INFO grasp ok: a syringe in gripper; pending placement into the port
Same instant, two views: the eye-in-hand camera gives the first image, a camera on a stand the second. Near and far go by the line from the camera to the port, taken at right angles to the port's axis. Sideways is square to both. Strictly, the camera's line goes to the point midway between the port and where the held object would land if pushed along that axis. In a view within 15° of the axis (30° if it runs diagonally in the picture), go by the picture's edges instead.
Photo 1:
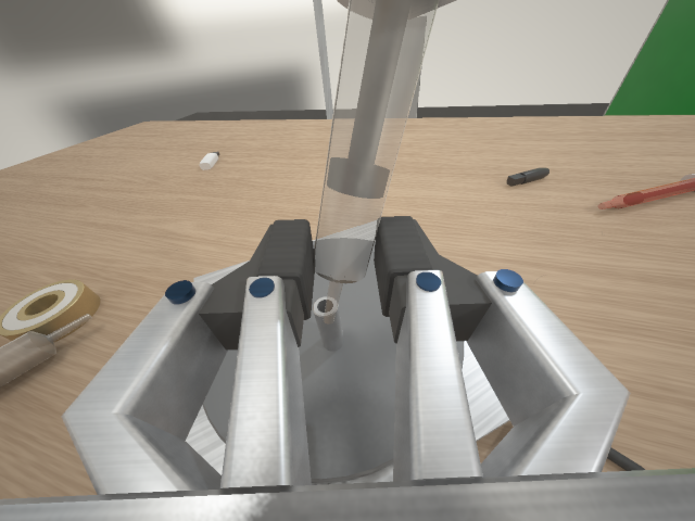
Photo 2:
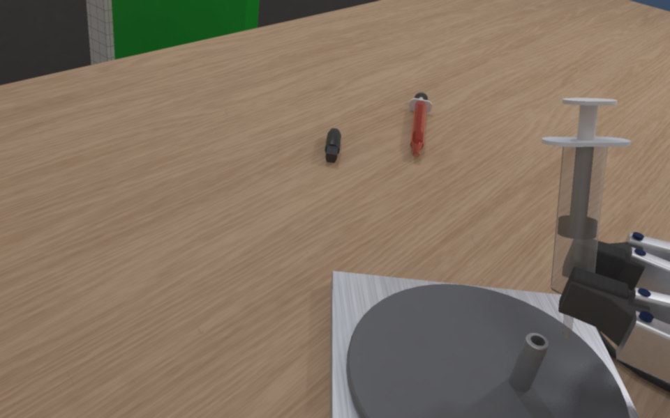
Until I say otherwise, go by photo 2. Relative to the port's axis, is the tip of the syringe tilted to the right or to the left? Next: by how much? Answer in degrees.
right, 16.1°
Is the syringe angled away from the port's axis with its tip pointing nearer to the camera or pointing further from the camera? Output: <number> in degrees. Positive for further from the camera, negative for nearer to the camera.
-13.6
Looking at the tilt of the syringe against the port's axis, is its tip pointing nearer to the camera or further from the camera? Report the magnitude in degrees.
nearer, 13.6°
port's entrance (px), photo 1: (325, 305)
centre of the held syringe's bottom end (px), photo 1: (328, 320)
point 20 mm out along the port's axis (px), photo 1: (316, 268)
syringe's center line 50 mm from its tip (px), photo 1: (360, 162)
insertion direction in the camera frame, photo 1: [0.08, 0.73, 0.68]
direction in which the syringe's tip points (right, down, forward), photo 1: [-0.19, 0.86, 0.47]
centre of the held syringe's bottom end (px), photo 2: (566, 336)
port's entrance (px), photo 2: (537, 340)
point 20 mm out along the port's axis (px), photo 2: (553, 304)
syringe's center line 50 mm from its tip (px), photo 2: (578, 218)
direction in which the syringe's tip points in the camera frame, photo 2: [0.00, 0.97, 0.23]
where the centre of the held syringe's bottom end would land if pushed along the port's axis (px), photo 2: (562, 345)
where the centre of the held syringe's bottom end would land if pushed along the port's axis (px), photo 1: (330, 328)
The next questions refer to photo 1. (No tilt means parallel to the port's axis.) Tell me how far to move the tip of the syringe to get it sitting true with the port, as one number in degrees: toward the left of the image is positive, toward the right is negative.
-18.3°
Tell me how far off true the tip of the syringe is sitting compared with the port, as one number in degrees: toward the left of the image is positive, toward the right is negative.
18.3°
